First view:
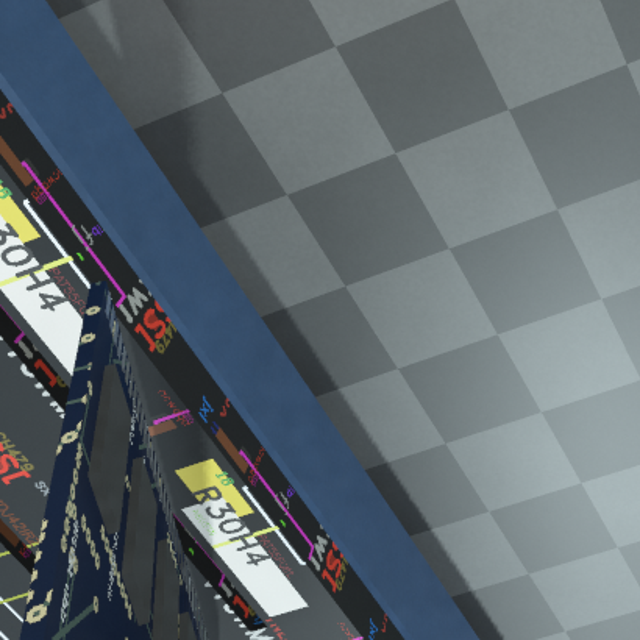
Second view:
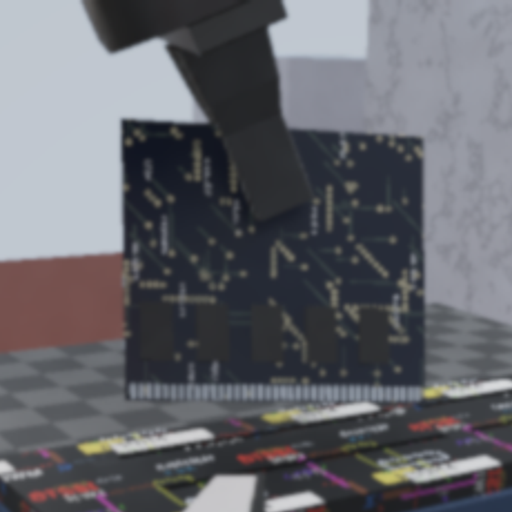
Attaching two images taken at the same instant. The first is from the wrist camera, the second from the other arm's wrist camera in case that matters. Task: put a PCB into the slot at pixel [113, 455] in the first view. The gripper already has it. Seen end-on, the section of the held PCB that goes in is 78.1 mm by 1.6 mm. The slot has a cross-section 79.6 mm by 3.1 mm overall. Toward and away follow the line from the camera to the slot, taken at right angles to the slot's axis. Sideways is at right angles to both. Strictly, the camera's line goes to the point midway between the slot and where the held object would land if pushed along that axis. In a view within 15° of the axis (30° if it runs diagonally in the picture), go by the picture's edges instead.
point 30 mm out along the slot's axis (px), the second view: (266, 314)
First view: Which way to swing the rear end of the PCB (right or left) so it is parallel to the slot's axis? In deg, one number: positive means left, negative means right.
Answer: 19
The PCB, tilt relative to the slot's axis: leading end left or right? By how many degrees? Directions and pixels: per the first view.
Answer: left, 19°
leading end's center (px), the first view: (165, 513)
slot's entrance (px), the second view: (265, 432)
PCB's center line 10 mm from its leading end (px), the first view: (162, 581)
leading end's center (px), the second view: (279, 401)
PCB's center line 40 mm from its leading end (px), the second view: (277, 245)
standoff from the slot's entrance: 5.4 mm
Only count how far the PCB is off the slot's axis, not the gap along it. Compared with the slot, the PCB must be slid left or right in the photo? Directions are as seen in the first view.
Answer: Left
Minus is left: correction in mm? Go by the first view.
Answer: -9.9 mm
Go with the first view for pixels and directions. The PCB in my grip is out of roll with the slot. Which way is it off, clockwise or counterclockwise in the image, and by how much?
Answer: Clockwise, by 22°.
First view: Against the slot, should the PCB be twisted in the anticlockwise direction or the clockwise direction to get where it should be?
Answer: anticlockwise
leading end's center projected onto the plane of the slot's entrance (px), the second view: (279, 421)
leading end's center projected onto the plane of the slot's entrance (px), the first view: (182, 480)
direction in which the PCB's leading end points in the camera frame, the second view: [0.01, 1.00, 0.05]
